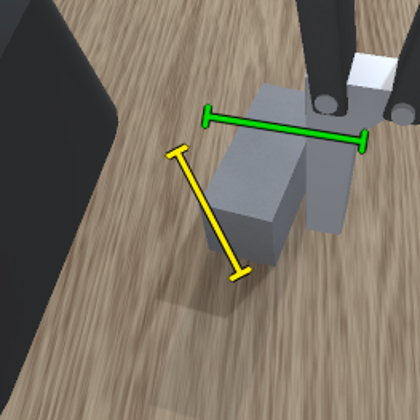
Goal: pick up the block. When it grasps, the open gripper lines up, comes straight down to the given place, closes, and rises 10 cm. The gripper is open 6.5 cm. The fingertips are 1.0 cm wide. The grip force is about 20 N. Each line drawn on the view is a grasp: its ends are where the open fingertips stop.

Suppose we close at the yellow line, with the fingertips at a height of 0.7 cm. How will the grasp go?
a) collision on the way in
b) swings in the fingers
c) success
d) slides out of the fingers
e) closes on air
d
